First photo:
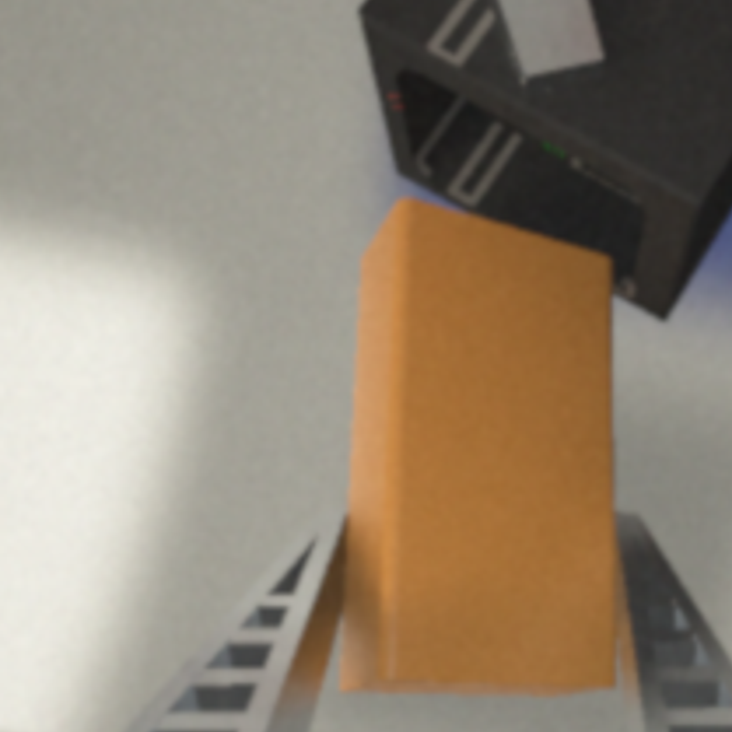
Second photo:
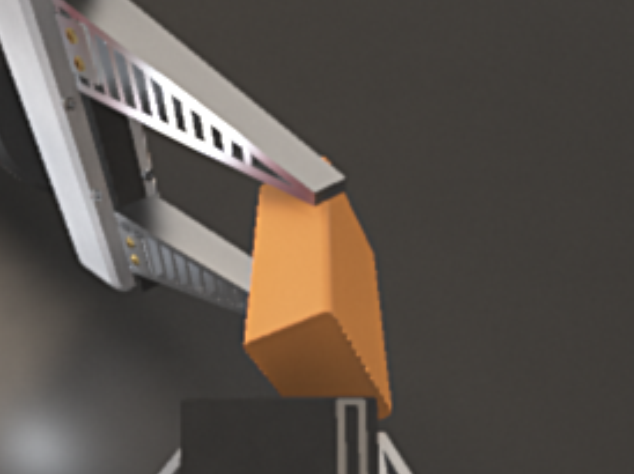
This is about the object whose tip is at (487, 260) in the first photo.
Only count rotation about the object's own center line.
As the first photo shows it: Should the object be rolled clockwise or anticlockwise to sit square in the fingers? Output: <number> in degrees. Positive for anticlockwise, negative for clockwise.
26
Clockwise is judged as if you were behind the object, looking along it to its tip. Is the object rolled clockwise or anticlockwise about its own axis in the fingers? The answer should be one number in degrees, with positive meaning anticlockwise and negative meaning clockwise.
-26
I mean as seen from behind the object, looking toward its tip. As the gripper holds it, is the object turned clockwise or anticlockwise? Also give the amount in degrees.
26° clockwise
